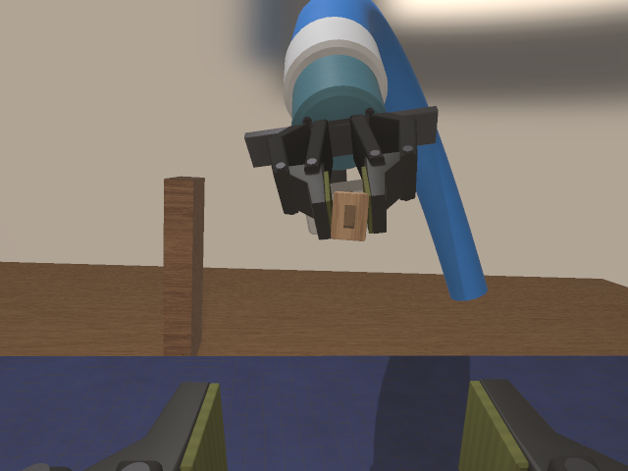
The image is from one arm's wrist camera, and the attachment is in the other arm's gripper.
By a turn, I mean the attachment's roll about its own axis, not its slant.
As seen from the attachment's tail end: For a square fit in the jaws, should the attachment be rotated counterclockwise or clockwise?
clockwise
